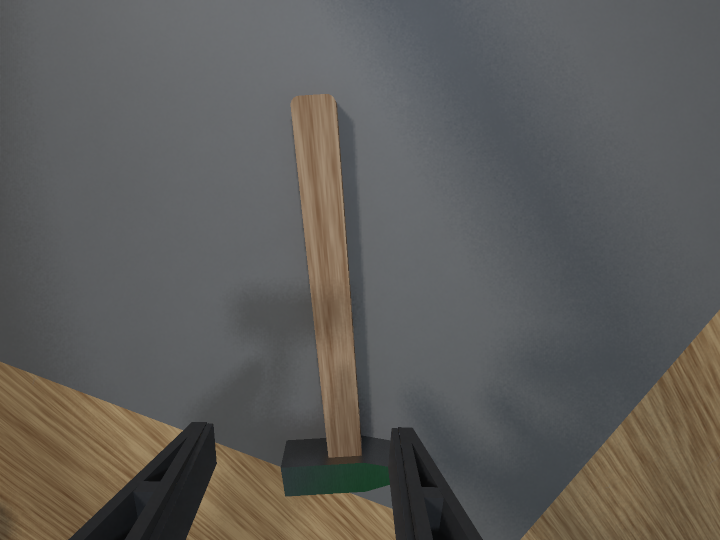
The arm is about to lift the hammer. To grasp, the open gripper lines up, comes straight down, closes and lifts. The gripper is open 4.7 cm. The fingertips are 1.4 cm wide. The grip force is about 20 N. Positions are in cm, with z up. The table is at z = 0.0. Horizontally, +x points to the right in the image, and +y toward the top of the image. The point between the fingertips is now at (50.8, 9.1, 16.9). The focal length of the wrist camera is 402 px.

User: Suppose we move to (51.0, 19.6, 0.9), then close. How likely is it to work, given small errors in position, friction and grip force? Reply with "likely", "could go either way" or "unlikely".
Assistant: unlikely

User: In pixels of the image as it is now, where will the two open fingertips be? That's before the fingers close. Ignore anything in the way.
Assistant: (289, 84) and (373, 89)
